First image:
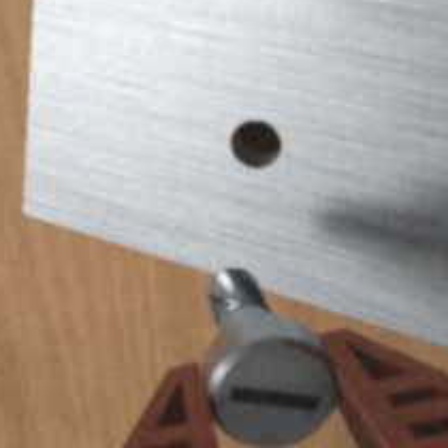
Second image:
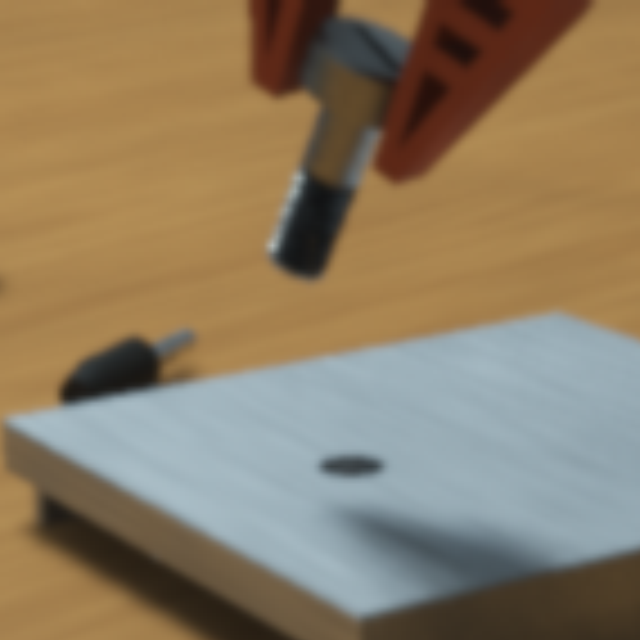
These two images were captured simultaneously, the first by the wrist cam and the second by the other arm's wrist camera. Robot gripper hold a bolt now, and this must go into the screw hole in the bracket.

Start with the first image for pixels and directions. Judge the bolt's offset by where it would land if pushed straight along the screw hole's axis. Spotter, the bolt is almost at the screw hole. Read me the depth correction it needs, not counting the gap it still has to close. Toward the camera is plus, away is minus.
+11.0 mm
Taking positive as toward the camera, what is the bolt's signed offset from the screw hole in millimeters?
-11.0 mm
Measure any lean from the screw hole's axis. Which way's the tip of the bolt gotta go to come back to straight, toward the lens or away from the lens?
Toward
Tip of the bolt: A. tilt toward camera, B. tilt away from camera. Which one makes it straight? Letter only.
A
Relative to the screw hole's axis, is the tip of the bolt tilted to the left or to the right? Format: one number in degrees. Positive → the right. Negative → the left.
-18.9
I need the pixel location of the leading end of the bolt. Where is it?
(232, 289)
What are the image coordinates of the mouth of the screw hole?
(255, 144)
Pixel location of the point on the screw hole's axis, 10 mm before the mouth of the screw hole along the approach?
(243, 164)
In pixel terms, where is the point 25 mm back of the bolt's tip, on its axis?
(269, 384)
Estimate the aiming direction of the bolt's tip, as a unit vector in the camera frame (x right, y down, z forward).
[0.00, -0.31, 0.95]
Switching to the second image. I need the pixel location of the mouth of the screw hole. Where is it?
(351, 466)
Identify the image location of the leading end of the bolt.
(295, 264)
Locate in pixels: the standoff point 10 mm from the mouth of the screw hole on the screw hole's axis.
(353, 391)
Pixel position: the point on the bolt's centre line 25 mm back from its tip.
(368, 70)
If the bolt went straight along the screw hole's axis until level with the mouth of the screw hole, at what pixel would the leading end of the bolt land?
(294, 492)
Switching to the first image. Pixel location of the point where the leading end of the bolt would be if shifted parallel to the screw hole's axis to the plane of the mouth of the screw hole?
(268, 211)
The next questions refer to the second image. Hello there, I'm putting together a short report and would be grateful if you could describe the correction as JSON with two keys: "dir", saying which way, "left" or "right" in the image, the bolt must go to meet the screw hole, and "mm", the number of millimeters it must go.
{"dir": "right", "mm": 7.7}
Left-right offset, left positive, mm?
7.7 mm
